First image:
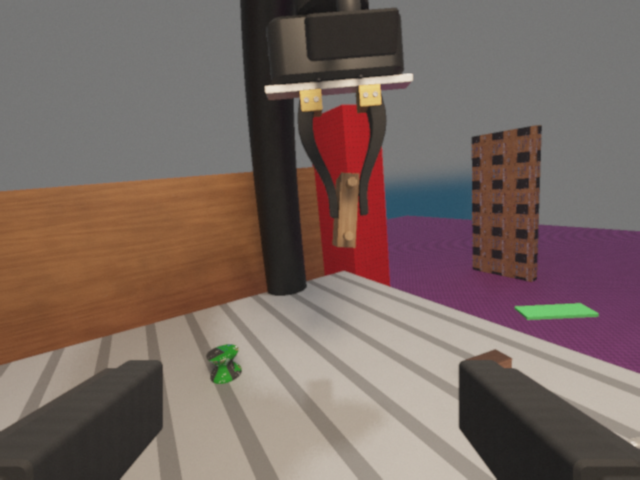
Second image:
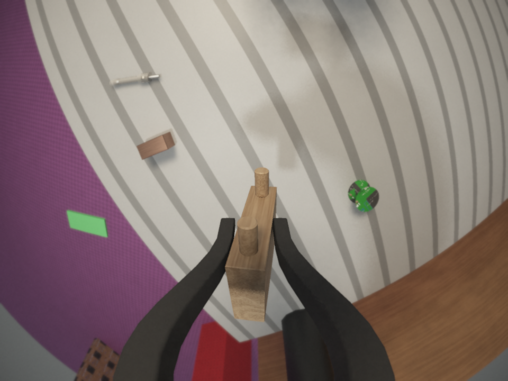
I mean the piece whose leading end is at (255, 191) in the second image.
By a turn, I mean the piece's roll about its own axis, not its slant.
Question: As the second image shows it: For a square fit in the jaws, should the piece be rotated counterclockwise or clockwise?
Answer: Counterclockwise
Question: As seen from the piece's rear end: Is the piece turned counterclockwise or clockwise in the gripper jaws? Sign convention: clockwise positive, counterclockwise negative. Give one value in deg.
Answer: -9
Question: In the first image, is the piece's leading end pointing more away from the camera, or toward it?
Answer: Toward
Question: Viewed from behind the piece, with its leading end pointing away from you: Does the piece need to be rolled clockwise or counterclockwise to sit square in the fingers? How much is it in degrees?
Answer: Clockwise, 9°
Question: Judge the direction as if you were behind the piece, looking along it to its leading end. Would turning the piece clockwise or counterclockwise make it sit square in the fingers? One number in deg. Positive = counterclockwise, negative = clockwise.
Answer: -9
